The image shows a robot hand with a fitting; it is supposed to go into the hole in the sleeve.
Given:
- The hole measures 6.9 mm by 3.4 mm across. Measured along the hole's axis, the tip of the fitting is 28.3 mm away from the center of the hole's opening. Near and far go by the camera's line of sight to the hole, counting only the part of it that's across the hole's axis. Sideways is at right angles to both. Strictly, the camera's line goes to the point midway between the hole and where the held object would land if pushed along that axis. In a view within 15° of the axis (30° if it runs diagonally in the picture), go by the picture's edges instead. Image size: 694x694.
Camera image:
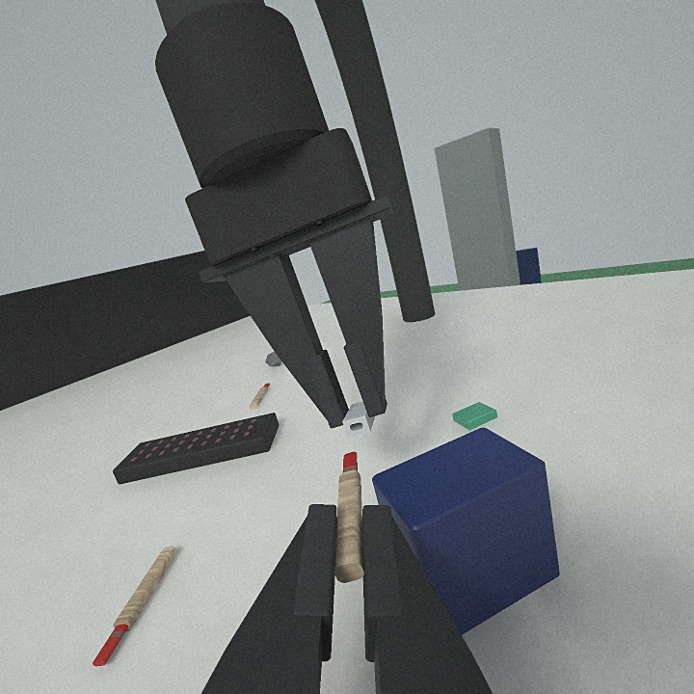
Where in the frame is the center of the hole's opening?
(356, 426)

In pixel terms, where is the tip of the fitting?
(350, 455)

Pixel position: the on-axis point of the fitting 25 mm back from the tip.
(349, 493)

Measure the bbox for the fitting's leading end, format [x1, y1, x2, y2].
[343, 451, 357, 458]

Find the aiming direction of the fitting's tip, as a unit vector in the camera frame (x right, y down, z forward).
[0.00, -0.28, 0.96]

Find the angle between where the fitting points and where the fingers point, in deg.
0.0

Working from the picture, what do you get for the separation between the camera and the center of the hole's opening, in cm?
20.2 cm

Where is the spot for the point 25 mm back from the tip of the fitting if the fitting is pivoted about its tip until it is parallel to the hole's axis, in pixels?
(338, 484)

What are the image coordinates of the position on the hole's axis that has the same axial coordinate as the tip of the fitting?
(346, 450)

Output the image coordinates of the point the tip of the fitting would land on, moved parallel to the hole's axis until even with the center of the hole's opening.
(359, 430)

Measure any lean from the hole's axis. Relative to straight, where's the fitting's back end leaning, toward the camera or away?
It's leaning away from the camera.

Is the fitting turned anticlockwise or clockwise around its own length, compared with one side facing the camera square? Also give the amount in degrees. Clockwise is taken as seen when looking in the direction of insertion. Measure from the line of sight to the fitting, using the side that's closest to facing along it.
19.9 degrees anticlockwise

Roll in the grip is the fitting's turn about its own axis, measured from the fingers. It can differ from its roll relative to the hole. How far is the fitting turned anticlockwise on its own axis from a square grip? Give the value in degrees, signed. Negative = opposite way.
+19.9

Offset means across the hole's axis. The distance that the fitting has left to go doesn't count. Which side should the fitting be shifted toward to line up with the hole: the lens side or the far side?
the lens side

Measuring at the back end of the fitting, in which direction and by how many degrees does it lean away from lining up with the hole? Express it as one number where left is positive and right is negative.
-11.3°
